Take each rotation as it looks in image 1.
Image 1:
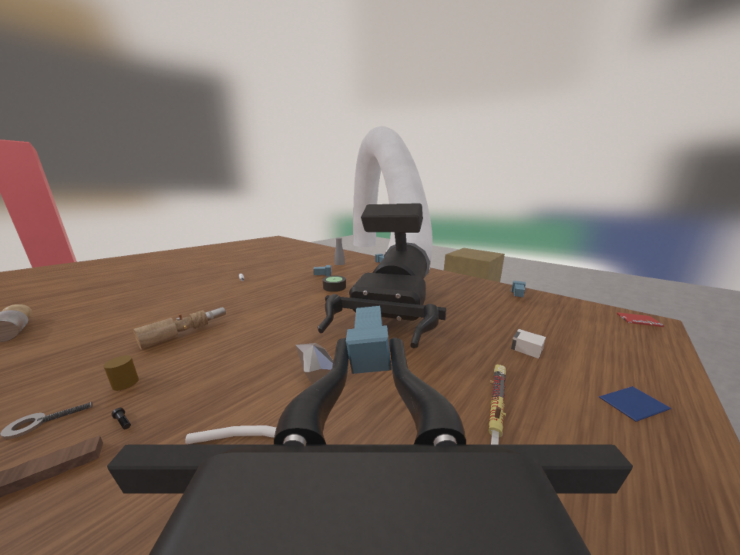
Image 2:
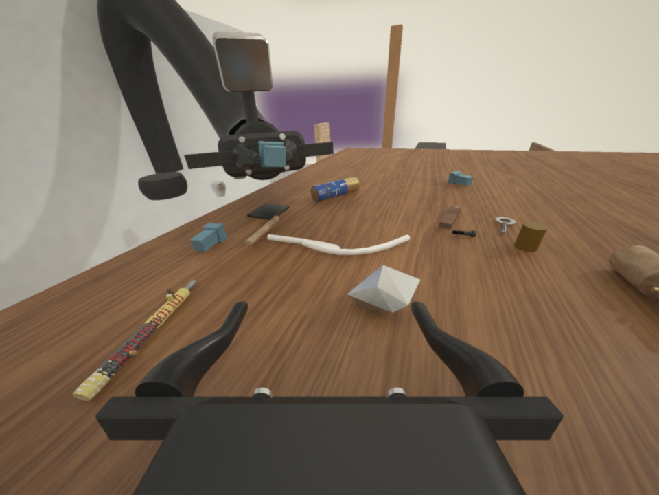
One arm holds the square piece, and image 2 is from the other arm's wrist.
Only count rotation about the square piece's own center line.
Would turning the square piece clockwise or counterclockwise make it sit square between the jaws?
Clockwise
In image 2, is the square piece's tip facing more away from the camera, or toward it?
Toward
